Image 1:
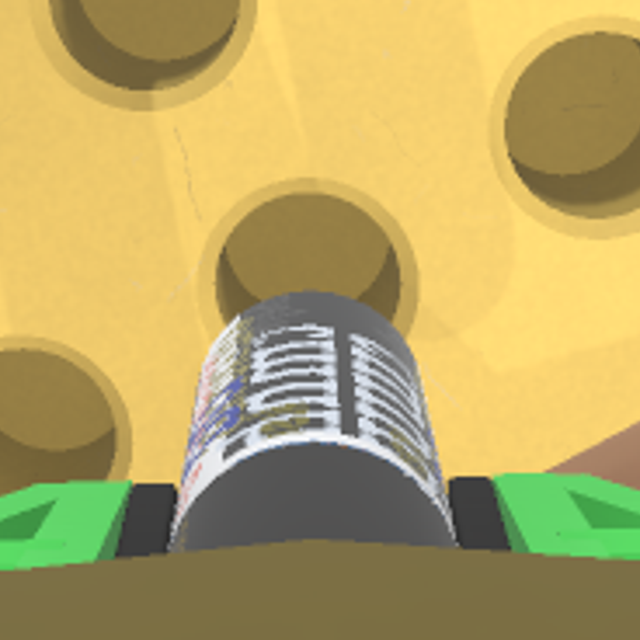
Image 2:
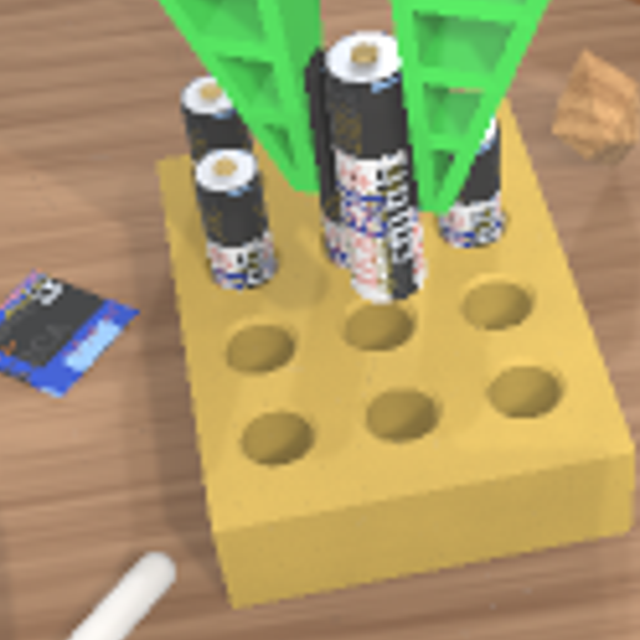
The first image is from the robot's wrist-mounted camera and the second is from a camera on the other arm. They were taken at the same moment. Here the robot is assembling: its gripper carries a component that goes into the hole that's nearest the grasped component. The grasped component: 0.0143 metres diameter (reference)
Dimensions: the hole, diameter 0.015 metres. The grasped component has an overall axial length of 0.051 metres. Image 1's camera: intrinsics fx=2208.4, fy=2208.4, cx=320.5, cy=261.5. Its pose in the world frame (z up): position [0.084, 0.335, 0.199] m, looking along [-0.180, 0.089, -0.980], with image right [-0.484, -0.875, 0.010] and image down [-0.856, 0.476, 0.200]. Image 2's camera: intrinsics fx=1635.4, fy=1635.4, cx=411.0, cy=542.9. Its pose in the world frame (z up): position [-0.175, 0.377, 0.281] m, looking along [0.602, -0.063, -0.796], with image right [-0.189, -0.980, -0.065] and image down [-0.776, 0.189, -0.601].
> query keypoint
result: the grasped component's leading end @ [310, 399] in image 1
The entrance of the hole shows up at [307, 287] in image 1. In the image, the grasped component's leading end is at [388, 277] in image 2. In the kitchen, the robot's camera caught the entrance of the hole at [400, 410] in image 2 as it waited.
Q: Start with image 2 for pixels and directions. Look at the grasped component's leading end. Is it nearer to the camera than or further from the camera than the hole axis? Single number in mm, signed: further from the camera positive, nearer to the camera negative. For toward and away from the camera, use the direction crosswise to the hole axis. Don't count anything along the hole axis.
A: 1

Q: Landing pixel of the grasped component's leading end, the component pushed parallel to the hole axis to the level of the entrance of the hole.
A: [401, 407]

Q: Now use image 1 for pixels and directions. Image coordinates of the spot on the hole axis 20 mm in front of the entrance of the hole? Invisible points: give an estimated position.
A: [309, 347]

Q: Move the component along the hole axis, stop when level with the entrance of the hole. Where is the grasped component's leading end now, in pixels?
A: [308, 278]

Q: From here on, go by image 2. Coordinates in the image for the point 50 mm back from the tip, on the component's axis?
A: [365, 57]

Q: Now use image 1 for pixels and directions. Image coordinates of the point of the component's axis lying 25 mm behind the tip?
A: [312, 525]

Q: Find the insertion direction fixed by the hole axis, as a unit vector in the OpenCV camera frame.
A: [-0.01, -0.20, 0.98]

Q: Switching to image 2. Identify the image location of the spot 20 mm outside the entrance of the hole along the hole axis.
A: [393, 343]
